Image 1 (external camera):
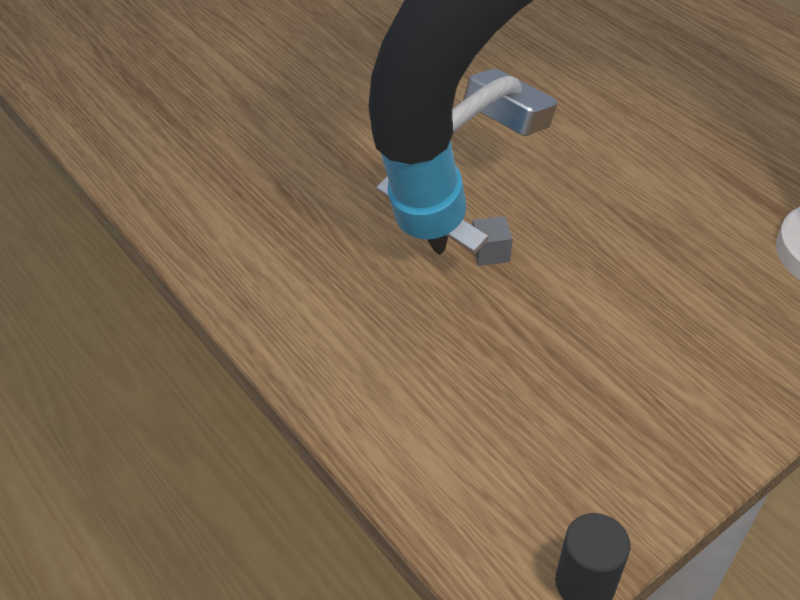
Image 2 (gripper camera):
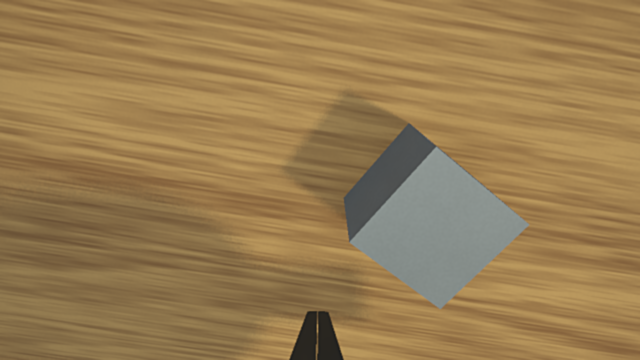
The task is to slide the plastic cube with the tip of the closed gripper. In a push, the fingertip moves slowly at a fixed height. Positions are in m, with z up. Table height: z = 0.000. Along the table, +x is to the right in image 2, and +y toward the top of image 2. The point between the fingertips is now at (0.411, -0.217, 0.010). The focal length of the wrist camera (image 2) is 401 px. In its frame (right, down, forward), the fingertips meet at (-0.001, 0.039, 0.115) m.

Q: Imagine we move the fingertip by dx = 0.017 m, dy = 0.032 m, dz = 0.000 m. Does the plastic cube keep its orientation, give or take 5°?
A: No

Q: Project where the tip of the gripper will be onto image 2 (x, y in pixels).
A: (381, 213)

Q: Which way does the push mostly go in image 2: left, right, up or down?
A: up
